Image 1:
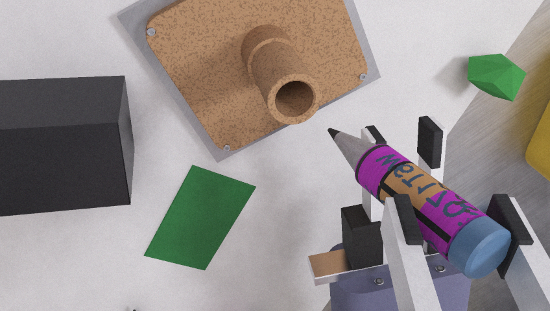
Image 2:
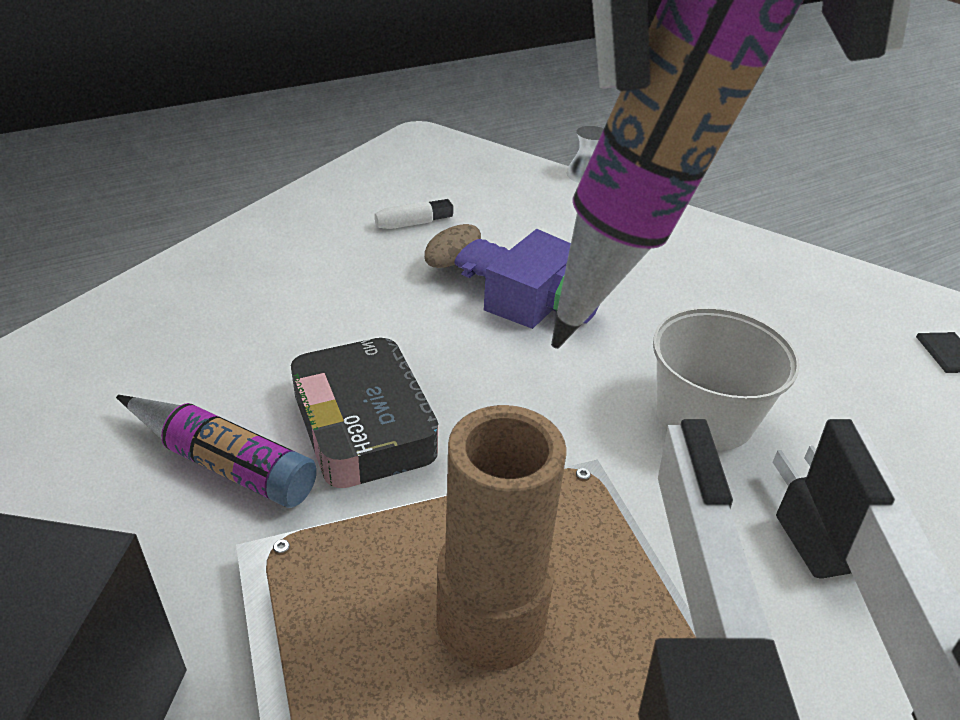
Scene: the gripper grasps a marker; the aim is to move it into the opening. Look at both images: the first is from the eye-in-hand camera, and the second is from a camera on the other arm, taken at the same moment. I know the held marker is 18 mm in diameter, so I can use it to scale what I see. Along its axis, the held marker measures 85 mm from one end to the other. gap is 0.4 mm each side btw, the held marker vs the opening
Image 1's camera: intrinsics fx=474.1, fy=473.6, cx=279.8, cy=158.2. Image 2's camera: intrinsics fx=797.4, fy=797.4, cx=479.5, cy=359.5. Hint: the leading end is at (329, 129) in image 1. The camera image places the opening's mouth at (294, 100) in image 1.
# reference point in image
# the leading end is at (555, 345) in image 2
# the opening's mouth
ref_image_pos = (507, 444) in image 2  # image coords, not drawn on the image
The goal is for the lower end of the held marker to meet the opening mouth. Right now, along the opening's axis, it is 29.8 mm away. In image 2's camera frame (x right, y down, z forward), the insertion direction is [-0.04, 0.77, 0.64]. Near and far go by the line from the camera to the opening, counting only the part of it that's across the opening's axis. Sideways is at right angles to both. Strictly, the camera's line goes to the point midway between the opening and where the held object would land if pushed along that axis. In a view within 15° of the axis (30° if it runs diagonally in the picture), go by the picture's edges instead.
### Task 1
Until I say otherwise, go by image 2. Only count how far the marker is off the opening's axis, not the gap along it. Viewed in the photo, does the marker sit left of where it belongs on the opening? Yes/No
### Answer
No
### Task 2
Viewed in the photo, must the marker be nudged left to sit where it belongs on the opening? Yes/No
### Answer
Yes
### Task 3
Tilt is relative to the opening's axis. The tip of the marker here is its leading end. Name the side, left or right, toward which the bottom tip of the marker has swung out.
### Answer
left
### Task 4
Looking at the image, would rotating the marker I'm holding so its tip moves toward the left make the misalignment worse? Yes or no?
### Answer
Yes
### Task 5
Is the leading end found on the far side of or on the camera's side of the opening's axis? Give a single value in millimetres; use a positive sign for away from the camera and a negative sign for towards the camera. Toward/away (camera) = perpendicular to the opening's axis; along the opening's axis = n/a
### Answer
0
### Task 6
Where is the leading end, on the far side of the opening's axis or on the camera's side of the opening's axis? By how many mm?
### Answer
0 mm
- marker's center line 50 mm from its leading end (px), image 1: (409, 192)
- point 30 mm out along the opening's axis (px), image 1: (312, 130)
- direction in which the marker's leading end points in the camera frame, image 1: [-0.47, -0.48, 0.74]
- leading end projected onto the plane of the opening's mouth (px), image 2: (541, 449)
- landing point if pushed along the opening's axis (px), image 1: (310, 99)
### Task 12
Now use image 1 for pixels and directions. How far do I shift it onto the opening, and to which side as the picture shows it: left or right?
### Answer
6 mm to the left
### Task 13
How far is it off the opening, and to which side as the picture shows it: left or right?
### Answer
6 mm to the right
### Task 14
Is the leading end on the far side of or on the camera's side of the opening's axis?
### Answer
far side
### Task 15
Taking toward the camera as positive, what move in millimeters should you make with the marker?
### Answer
4 mm
